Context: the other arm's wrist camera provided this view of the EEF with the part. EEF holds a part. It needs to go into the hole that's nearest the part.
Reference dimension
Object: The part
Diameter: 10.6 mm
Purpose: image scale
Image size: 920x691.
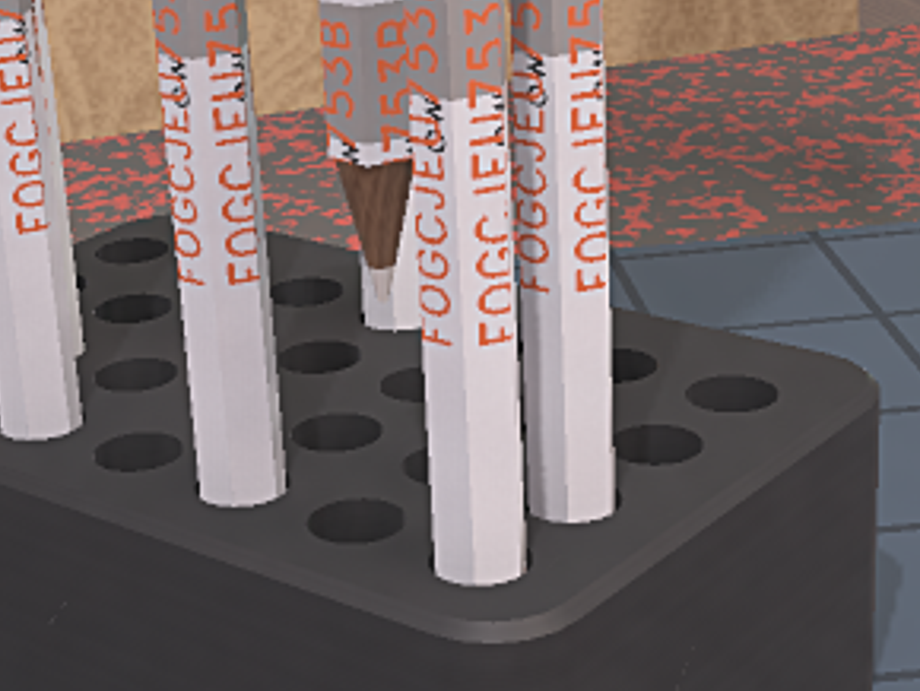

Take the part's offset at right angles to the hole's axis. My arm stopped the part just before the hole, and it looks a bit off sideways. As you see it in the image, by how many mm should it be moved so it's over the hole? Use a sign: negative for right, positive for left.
+5 mm
